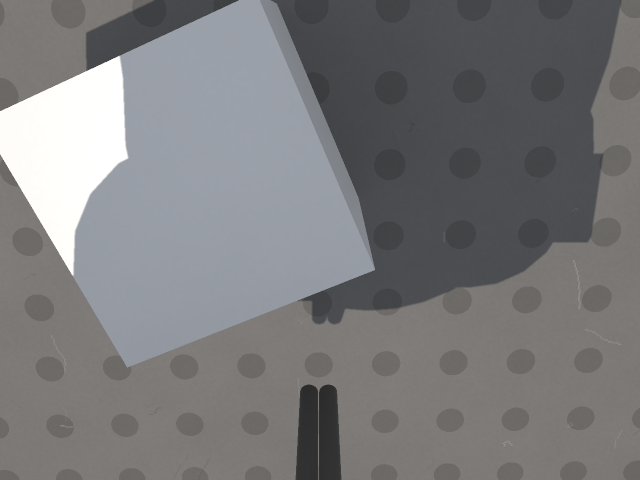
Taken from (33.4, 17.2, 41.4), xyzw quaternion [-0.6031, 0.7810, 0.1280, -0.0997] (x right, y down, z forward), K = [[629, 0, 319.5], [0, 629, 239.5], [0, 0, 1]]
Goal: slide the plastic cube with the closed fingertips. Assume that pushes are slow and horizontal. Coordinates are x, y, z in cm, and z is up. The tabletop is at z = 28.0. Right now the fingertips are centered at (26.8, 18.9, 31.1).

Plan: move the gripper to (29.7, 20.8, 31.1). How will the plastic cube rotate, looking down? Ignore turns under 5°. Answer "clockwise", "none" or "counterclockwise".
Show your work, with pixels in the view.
The push goes from (318, 406) to (175, 297).
In the view, it goes mostly left.
The center of mass is at (209, 167). Projected to the push's height, it's at (200, 179).
The push's line passes below the center of mass.
Pushing left, below the center of mass, turns it clockwise.
Answer: clockwise

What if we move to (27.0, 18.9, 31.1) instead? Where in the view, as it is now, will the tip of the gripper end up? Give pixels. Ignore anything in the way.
(316, 398)

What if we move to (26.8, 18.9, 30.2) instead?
(318, 379)

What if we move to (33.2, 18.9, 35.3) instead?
(152, 95)
